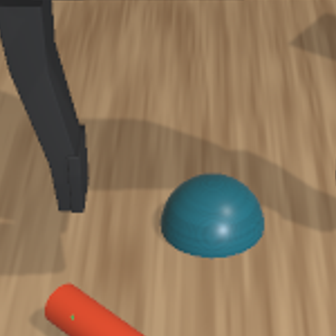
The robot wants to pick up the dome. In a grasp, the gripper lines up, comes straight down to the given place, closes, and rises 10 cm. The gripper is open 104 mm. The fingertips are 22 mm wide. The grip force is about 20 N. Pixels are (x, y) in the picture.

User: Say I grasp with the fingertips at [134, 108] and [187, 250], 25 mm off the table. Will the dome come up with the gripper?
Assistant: No.
